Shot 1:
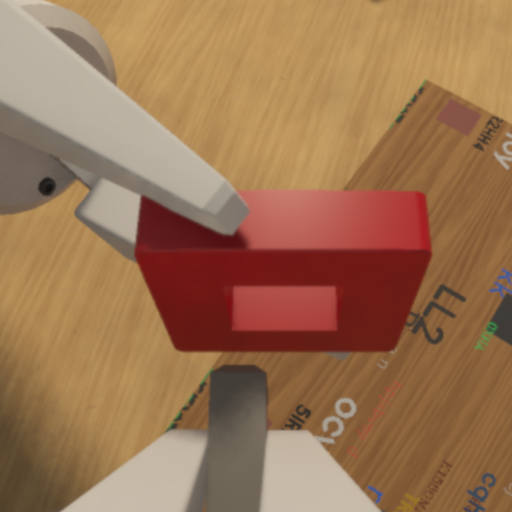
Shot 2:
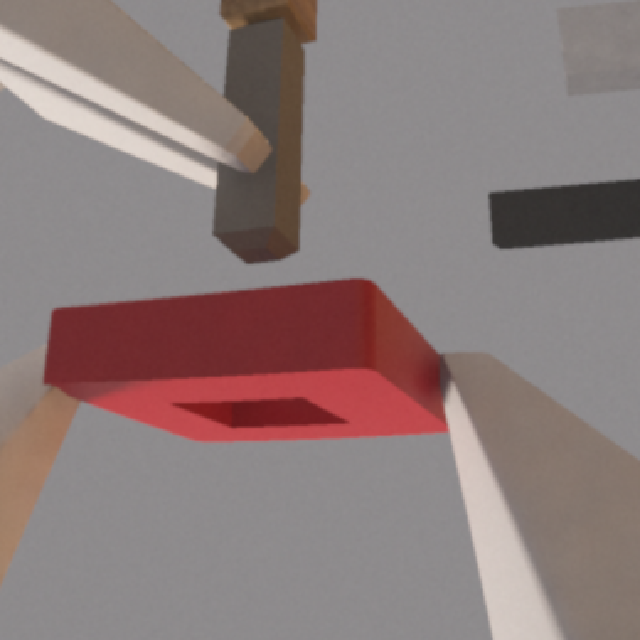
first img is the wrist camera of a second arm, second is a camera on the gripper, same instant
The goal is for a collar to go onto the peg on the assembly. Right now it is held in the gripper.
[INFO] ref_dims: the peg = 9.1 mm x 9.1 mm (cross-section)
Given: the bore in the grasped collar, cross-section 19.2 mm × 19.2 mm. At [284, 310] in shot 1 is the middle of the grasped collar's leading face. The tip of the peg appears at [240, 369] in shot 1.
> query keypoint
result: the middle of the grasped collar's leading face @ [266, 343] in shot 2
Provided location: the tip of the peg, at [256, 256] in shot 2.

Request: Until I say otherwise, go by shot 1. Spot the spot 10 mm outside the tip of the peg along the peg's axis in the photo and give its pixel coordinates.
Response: [241, 314]

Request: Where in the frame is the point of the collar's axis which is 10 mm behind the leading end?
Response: [284, 258]

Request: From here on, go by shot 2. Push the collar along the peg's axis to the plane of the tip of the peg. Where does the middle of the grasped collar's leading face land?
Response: [268, 275]

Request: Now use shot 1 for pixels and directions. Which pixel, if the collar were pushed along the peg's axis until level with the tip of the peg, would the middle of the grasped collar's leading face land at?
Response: [283, 367]

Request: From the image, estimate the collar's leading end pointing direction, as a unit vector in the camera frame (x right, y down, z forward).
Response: [0.00, 0.92, -0.39]

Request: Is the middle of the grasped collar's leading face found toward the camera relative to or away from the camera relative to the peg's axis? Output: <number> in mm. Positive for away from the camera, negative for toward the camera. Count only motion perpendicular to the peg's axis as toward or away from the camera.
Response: -1.6

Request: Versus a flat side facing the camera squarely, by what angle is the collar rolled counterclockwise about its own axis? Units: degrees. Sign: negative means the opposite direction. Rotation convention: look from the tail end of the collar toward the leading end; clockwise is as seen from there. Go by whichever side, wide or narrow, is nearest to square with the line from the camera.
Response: -1

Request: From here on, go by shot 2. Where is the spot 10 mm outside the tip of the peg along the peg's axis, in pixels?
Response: [253, 326]

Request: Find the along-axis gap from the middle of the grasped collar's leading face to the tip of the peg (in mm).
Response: 10.2 mm

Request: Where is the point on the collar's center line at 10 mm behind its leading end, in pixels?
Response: [263, 412]

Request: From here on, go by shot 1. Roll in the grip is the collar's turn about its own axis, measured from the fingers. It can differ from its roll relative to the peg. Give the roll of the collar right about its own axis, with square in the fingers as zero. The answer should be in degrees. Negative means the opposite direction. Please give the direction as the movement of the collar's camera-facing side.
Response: 20

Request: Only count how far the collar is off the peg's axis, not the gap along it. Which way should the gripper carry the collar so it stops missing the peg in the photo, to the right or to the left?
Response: It should carry it to the left.

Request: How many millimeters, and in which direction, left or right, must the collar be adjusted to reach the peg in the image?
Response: 7.2 mm, left

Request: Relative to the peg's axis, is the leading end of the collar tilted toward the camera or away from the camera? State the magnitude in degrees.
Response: 0°

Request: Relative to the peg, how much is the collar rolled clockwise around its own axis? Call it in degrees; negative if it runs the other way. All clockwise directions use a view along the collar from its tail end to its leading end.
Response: 0
